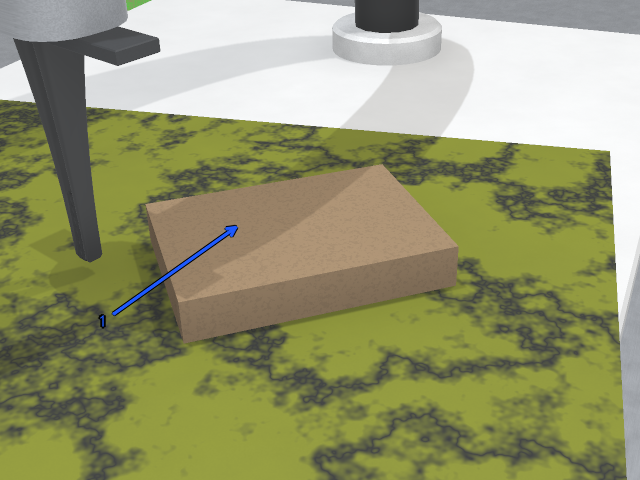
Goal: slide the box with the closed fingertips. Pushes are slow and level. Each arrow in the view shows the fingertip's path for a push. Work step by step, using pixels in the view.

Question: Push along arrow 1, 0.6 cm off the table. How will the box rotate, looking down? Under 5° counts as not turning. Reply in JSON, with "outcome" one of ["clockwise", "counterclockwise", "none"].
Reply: Center of mass: [294, 243]
Path: [114, 313] to [235, 227]
Looking along the push, its line passes 4.0 cm left of the center of mass.
Pushing on the left turns it clockwise.
Answer: {"outcome": "clockwise"}
